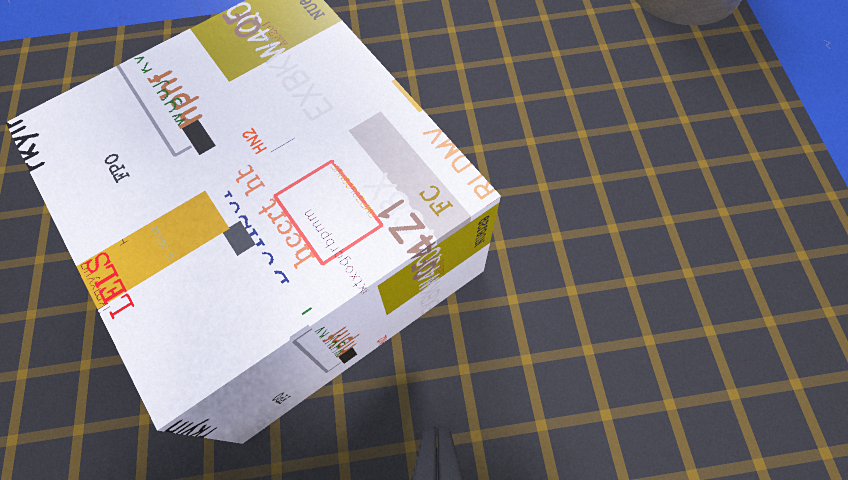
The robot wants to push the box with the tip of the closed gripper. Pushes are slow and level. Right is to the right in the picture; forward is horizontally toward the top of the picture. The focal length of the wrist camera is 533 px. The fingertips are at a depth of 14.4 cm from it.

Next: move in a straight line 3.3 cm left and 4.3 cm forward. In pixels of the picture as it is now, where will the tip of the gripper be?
[327, 282]

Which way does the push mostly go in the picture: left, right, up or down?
up

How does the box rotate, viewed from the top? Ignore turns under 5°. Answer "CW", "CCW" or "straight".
straight

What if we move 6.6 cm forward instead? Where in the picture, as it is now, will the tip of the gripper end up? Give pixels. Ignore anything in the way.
[434, 214]

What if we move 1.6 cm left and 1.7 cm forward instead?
[381, 368]
